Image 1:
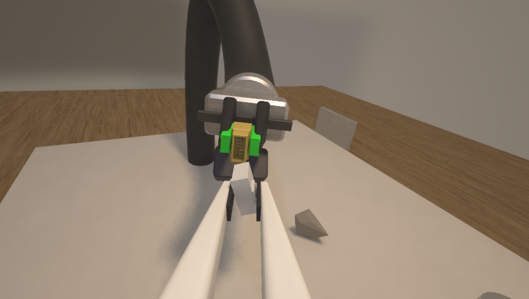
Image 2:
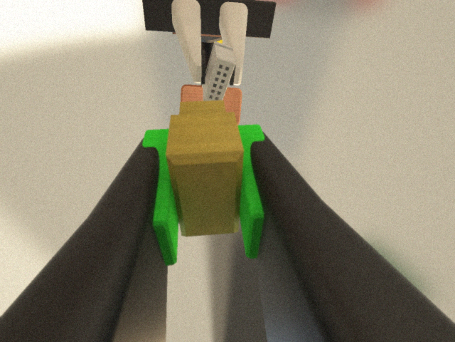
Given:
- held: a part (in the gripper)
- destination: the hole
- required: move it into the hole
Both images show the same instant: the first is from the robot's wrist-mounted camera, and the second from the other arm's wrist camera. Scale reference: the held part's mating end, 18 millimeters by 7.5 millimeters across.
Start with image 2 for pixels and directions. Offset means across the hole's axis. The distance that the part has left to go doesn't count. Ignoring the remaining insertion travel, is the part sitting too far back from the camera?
Yes.
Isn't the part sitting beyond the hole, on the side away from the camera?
Yes
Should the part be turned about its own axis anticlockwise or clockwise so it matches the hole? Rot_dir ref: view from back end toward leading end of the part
clockwise
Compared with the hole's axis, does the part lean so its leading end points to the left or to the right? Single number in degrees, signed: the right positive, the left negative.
-1.2
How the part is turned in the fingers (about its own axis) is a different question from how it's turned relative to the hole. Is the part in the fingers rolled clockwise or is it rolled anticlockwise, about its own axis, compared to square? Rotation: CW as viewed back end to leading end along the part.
anticlockwise
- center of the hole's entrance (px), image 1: [239, 149]
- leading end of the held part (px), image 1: [246, 177]
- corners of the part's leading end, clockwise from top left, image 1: [234, 164], [248, 161], [256, 190], [243, 193]
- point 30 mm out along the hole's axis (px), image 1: [234, 171]
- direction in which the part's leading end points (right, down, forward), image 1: [-0.02, -0.42, 0.91]
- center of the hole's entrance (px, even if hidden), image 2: [204, 136]
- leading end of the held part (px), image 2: [218, 83]
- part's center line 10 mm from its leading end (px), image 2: [217, 73]
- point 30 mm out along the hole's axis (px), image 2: [201, 88]
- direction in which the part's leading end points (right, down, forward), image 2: [0.07, 0.68, -0.73]
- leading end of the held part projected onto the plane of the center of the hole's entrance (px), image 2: [229, 141]
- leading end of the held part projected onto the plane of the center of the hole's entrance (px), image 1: [249, 147]
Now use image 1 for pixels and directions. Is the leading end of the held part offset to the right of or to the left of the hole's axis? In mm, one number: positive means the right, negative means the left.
6.8
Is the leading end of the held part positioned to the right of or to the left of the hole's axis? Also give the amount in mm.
6.8 mm right
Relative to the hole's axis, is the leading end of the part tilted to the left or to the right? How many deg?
1.2 degrees left
